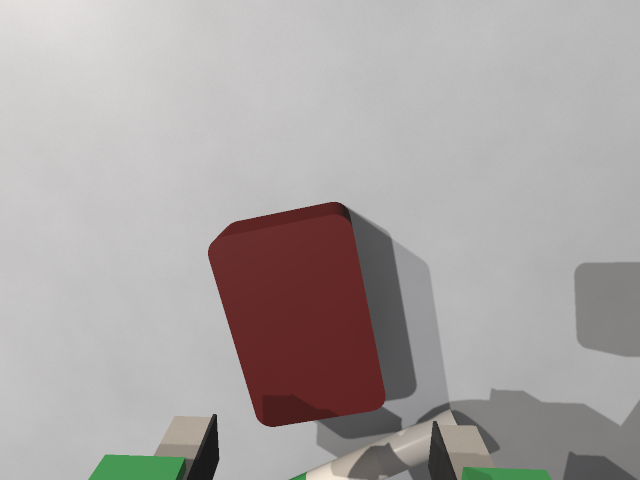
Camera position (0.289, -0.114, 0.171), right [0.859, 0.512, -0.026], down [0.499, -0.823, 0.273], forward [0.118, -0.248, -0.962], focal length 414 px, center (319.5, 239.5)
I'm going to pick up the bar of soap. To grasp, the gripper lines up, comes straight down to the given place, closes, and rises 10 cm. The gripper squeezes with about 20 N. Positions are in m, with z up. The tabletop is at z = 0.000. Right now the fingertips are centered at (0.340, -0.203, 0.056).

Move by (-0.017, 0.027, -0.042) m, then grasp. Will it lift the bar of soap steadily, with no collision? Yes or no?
No
